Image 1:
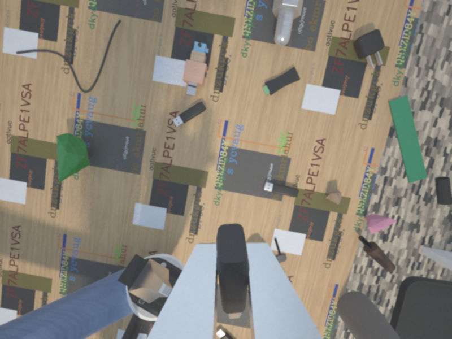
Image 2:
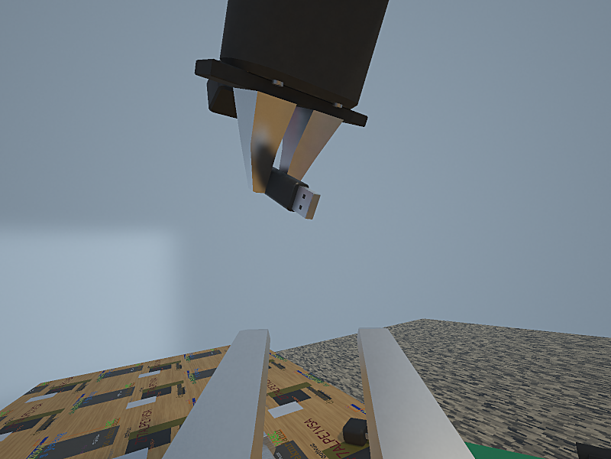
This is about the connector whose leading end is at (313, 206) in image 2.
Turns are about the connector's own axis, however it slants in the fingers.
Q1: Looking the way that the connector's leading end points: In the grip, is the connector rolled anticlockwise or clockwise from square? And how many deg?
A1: 4° anticlockwise
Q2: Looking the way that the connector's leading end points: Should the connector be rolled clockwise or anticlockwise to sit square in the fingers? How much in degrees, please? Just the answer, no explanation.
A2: 4° clockwise
